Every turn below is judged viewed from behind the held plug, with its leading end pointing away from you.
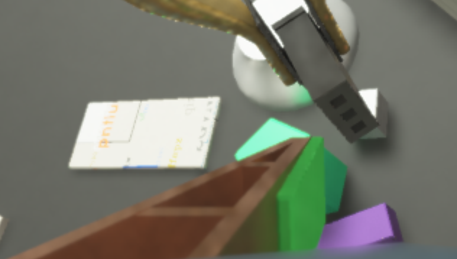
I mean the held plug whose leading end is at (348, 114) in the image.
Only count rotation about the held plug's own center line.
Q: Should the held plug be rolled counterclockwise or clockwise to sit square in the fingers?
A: Counterclockwise
